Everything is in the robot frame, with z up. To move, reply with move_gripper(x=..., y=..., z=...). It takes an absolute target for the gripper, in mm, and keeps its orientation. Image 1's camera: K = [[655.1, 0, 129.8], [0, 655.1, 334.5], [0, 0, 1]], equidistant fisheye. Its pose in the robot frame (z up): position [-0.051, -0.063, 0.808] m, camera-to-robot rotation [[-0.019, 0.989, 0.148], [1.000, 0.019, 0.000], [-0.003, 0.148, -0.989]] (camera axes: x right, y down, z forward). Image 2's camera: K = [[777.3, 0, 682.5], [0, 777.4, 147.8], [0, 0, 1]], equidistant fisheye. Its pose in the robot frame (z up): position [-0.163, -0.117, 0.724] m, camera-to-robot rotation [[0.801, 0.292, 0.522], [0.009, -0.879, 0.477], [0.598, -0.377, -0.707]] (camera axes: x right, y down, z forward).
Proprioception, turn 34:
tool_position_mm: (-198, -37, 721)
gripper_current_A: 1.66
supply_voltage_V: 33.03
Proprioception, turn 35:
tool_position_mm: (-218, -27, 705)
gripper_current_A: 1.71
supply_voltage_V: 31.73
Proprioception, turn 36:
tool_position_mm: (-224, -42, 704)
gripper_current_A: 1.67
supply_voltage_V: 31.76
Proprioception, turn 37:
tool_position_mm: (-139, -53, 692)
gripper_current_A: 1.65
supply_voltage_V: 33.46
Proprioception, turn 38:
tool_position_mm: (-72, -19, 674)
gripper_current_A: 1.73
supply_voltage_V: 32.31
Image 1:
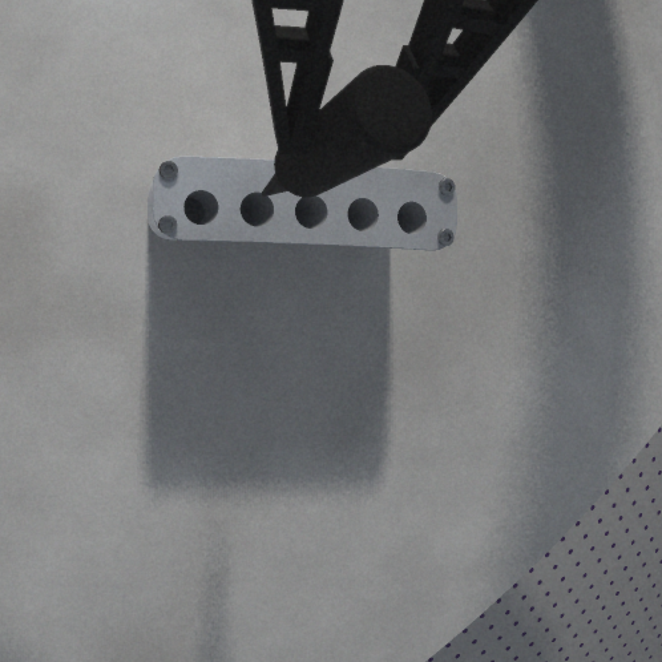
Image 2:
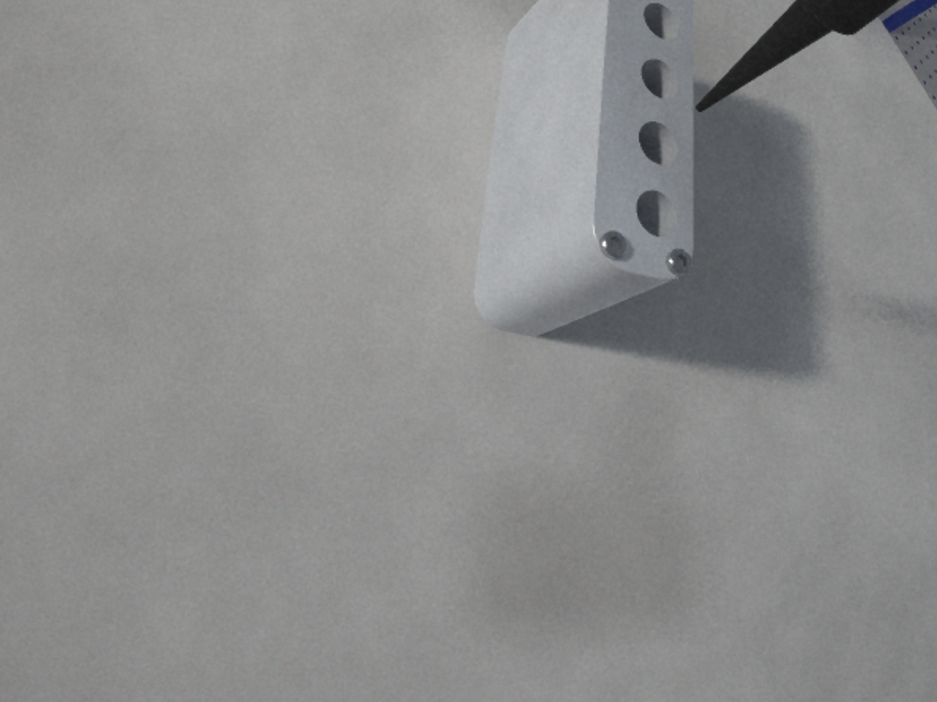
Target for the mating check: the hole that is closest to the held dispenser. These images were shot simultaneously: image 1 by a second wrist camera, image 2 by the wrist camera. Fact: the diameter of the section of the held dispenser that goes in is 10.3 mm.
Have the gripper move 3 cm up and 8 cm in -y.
move_gripper(x=-72, y=-99, z=704)

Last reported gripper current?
1.73 A

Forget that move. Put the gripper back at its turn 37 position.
move_gripper(x=-139, y=-53, z=692)
